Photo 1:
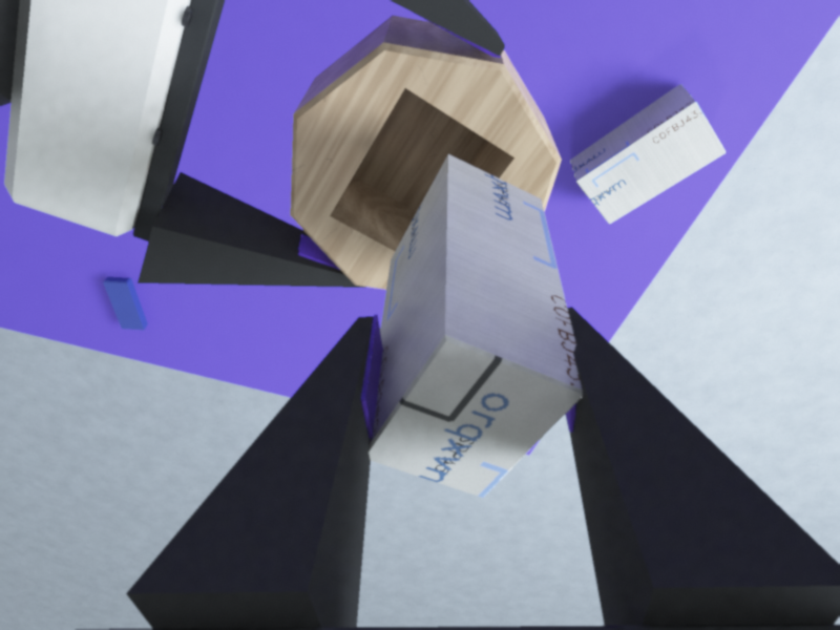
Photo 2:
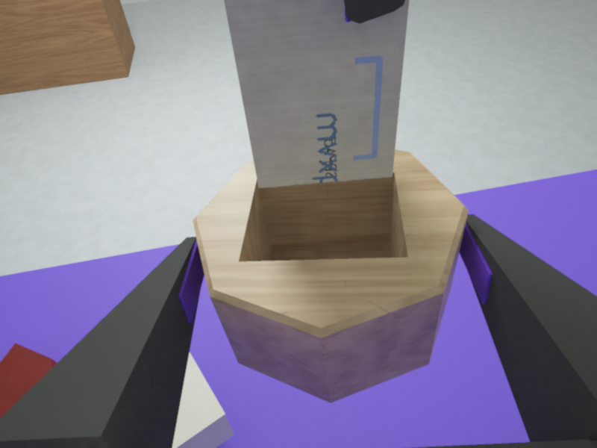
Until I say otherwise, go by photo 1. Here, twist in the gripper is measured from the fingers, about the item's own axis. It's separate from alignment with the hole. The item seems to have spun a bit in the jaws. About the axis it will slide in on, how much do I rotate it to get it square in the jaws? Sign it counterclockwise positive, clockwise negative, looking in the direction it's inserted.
31°
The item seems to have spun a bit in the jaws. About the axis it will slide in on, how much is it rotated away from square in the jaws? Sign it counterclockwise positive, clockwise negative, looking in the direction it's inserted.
-31°
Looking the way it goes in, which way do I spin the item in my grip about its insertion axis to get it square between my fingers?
Counterclockwise
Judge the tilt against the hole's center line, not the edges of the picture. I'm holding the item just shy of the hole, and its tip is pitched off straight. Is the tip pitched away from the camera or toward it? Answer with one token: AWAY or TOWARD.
TOWARD
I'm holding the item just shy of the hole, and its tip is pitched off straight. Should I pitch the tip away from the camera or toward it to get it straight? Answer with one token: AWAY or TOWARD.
AWAY
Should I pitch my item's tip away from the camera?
Yes.
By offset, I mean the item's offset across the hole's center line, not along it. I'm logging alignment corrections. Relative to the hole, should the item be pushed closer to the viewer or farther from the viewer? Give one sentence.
It should be pushed closer to the viewer.
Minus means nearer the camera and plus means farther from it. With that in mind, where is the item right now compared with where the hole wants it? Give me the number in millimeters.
+8.3 mm
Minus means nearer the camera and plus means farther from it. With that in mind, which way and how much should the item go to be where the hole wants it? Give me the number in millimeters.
-8.3 mm
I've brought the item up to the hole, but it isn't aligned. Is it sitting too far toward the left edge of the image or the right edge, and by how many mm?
The right edge, 13.0 mm
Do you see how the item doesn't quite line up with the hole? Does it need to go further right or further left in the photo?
It needs to go further left.
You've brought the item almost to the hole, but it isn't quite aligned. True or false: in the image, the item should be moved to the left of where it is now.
True
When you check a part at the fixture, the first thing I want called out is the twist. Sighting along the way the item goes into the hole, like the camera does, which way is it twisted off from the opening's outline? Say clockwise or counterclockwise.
counterclockwise
